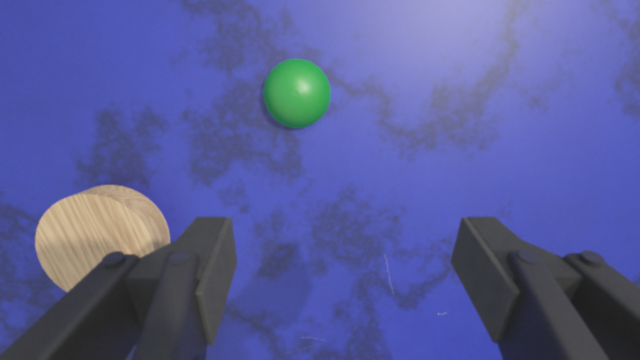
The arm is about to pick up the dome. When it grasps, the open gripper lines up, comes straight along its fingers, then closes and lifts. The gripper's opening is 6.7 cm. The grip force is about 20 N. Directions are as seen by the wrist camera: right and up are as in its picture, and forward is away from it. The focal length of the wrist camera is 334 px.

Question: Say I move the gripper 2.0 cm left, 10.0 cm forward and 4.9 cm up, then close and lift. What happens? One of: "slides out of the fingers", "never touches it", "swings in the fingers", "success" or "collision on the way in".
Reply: slides out of the fingers

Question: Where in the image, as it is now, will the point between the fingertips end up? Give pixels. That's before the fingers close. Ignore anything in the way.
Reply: [300, 129]

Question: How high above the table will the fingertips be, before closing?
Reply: 0.8 cm

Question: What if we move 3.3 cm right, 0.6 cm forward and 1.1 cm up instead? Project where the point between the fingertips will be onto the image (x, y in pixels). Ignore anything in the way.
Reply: [446, 202]

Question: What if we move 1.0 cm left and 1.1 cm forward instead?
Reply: [312, 234]
